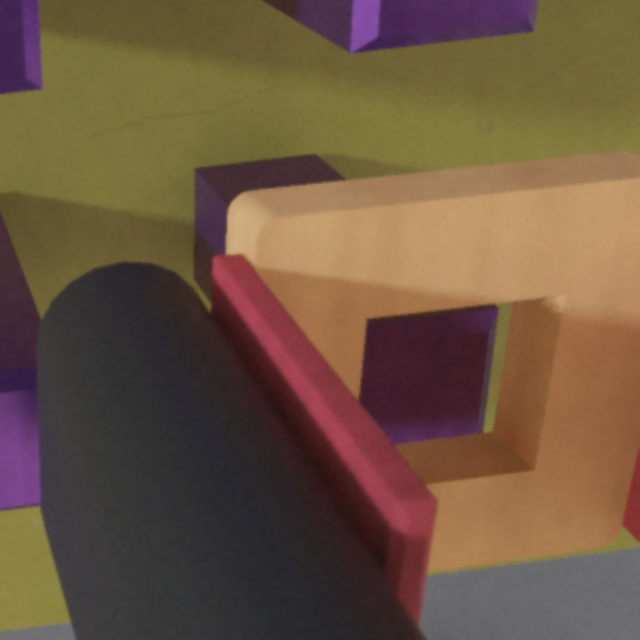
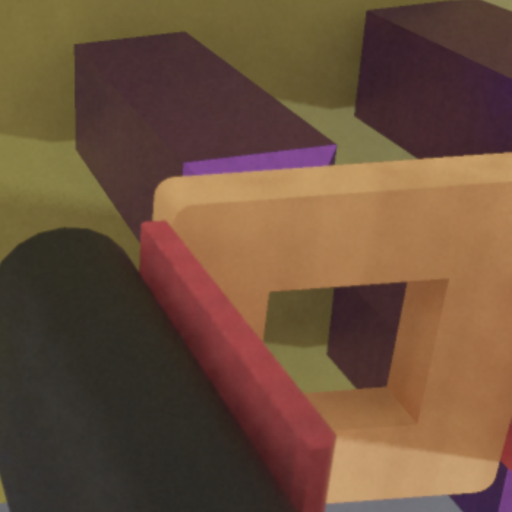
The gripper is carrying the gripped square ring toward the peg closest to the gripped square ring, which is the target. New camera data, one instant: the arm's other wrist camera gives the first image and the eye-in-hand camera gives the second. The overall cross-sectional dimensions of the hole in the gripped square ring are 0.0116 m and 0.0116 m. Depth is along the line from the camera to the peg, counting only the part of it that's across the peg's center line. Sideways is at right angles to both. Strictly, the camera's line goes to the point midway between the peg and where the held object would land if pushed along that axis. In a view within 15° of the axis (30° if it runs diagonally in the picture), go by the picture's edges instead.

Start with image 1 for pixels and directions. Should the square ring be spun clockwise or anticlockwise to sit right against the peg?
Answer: anticlockwise

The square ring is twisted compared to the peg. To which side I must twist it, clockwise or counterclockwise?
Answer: Counterclockwise

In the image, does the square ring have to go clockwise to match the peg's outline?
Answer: No.

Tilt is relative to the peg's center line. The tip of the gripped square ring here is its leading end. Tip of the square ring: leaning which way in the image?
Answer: Left

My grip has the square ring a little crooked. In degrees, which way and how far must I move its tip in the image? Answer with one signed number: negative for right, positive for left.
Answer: -2.5°

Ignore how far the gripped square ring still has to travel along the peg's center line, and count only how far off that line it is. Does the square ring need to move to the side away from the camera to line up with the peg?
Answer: Yes

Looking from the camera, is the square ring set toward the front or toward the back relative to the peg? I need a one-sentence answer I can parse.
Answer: It is set toward the front.
